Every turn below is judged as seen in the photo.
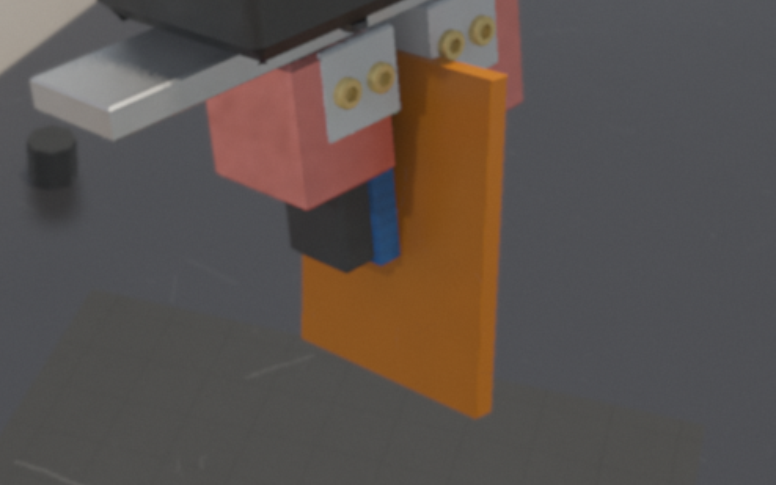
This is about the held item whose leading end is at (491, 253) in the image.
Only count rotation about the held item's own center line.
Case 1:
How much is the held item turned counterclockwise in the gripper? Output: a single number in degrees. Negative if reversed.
-8
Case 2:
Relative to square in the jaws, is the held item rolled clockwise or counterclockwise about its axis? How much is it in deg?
Clockwise, 8°
